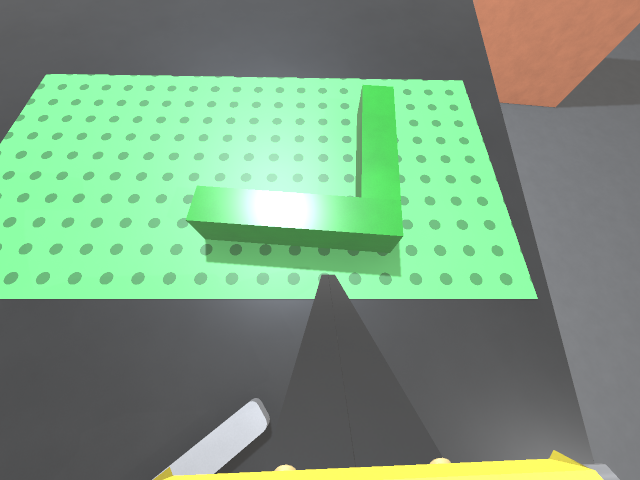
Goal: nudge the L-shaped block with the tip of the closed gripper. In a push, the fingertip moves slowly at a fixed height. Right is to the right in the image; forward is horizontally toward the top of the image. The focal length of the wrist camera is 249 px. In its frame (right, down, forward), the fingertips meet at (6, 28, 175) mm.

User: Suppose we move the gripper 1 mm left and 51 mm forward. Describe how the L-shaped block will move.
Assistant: It slides along with almost no turn.
